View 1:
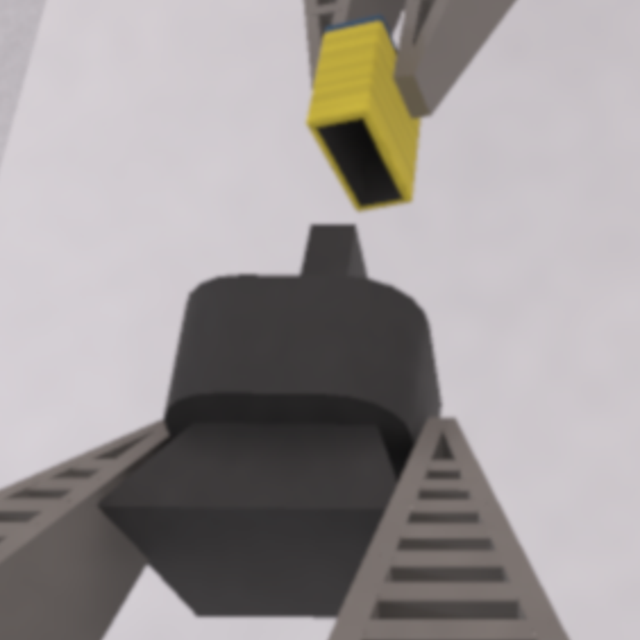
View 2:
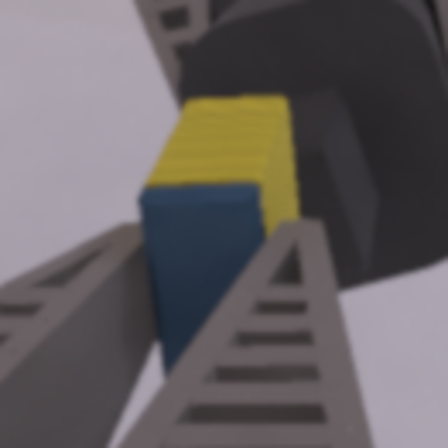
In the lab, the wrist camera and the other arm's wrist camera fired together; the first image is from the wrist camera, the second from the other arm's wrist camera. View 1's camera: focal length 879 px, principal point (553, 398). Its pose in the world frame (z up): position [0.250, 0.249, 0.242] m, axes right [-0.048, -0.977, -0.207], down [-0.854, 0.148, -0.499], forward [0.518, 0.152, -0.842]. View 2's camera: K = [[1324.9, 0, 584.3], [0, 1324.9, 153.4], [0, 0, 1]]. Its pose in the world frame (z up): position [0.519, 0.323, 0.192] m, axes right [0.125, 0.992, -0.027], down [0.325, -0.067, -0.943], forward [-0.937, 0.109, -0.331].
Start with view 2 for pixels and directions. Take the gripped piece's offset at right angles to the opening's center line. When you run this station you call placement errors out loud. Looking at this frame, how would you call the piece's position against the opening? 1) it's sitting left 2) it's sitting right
2
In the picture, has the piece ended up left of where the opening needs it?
No
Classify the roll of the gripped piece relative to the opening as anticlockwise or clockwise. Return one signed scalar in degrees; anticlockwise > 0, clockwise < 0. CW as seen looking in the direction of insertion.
-14
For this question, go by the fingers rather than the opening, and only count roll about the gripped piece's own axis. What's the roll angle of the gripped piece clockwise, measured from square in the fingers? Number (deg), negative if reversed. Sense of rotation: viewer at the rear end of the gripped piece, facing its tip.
1
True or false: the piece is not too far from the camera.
False
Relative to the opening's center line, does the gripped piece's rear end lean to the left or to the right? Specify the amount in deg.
Right, 1 deg
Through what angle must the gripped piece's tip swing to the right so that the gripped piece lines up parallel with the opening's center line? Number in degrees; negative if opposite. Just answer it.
1
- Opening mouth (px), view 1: (361, 165)
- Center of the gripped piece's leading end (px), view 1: (343, 258)
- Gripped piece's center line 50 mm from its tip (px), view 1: (299, 507)
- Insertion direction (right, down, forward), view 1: [-0.02, -0.83, 0.55]
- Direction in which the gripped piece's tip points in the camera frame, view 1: [0.00, -0.84, 0.55]
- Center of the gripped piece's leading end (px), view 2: (316, 217)
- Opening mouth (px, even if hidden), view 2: (246, 185)
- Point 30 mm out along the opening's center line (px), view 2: (274, 100)
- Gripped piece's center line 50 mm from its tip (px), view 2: (347, 91)
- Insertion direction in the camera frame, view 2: [0.10, 0.37, -0.92]
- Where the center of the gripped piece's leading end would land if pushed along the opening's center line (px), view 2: (308, 258)
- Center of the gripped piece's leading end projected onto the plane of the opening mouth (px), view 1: (350, 210)
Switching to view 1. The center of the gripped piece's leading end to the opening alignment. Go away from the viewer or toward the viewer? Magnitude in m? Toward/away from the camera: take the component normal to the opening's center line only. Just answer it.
Toward, 0.0119 m
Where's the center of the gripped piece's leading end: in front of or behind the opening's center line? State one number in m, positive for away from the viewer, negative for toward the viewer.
0.0119
